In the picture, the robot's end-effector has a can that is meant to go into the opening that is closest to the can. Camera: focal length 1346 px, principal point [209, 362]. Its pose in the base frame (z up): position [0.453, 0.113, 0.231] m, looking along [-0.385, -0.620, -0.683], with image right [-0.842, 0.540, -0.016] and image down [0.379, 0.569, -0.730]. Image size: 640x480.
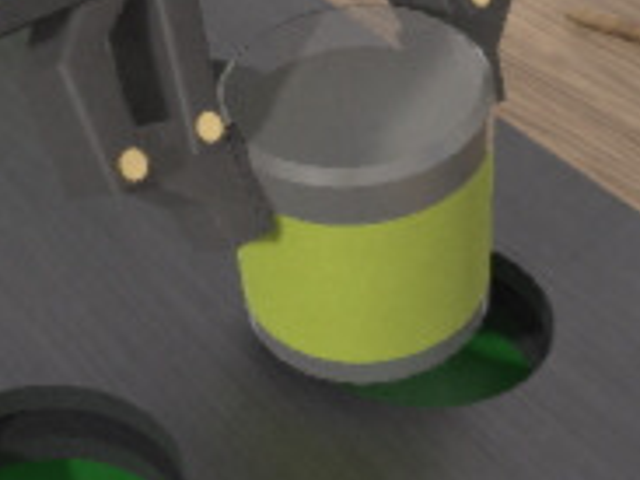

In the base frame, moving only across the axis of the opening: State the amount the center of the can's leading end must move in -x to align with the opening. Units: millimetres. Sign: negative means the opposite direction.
9.6
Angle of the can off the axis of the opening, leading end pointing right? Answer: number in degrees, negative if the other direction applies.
6
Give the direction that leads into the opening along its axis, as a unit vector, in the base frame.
[0.00, 0.00, -1.00]
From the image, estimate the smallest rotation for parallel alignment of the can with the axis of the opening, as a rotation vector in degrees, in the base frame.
[2, -9, 0]
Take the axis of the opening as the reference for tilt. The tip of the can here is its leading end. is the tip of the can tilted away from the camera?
yes
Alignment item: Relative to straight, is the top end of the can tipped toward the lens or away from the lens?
The top end is tipped 7° toward the lens.
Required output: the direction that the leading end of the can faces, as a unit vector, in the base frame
[-0.16, -0.03, -0.99]
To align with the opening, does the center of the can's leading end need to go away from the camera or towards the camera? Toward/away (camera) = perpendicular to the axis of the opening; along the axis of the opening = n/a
away
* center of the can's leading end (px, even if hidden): [366, 296]
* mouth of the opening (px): [418, 312]
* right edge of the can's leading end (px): [477, 299]
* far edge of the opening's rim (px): [424, 231]
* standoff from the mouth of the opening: 5.3 mm
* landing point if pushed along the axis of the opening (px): [365, 317]
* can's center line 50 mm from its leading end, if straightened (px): [385, 71]
